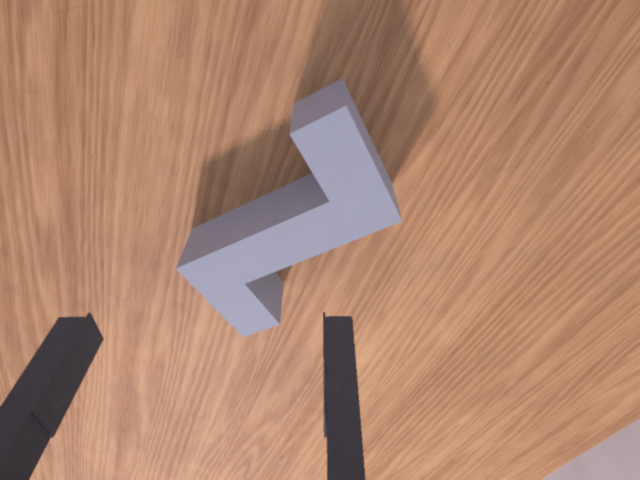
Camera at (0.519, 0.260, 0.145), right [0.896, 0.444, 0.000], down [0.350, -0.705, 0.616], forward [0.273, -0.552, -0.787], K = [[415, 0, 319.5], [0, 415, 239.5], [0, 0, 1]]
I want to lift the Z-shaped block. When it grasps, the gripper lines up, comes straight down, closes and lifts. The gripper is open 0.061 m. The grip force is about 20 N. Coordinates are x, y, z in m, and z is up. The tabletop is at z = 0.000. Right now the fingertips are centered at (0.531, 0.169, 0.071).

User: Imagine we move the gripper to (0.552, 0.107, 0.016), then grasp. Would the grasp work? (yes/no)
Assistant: no
